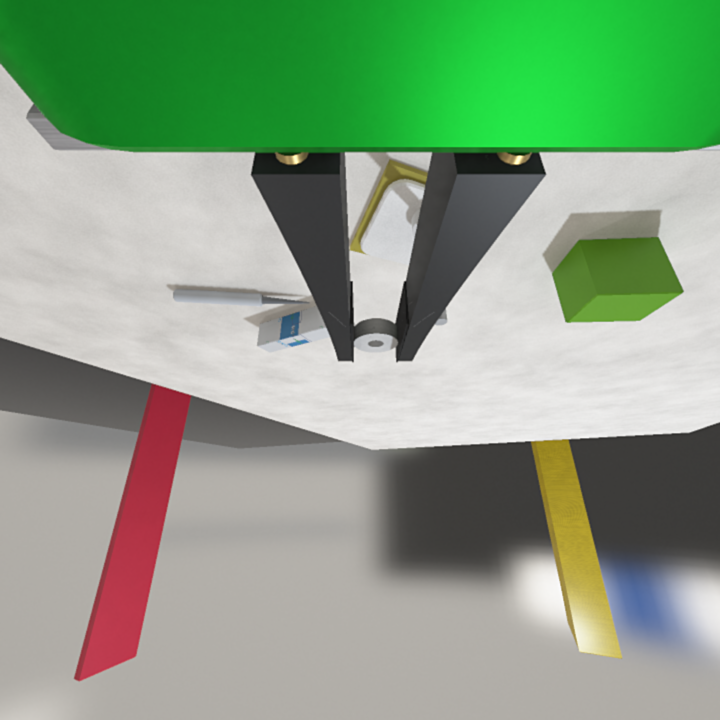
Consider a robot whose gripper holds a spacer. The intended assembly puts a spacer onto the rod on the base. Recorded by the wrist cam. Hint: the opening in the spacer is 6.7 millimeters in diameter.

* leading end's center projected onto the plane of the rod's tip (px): (375, 315)
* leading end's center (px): (375, 328)
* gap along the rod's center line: 0.6 cm
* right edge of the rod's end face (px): (447, 321)
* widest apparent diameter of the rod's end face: 14 px
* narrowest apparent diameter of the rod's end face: 7 px
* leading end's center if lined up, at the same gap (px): (441, 334)
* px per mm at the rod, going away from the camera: 1.1

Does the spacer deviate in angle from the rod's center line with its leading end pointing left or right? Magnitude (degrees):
0°
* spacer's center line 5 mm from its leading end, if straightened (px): (375, 339)

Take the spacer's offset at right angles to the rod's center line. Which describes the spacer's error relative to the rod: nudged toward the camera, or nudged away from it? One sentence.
It's nudged toward the camera.

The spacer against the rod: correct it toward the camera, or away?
away
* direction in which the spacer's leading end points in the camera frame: [0.00, -0.92, 0.38]
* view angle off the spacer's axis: 62°

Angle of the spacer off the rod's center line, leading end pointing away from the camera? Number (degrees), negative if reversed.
0
